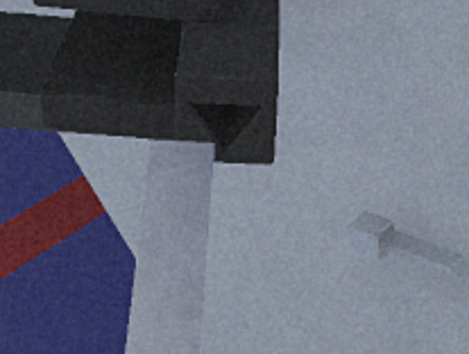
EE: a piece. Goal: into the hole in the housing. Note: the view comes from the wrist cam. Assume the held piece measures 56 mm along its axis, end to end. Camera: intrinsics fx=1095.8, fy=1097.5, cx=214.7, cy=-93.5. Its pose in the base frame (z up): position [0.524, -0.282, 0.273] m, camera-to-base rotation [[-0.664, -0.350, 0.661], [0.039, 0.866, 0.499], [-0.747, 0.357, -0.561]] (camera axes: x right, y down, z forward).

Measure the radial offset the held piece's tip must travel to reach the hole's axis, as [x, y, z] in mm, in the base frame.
[-3.8, 5.1, -3.8]
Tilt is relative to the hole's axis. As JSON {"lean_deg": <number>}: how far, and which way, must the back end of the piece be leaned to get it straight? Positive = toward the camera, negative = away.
{"lean_deg": 14}
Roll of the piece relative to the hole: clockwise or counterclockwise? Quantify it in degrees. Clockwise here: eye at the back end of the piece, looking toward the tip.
0°
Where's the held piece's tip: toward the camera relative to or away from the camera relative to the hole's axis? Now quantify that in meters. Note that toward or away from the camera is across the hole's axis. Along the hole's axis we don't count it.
toward, 0.0045 m
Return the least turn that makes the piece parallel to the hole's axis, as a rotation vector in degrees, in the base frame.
[10, -1, 10]
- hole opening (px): (225, 122)
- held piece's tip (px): (183, 149)
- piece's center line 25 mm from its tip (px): (167, 316)
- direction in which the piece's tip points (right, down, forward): [0.06, -0.70, 0.71]
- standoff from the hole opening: 0.0117 m
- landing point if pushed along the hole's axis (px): (189, 96)
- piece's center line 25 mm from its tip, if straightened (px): (166, 288)
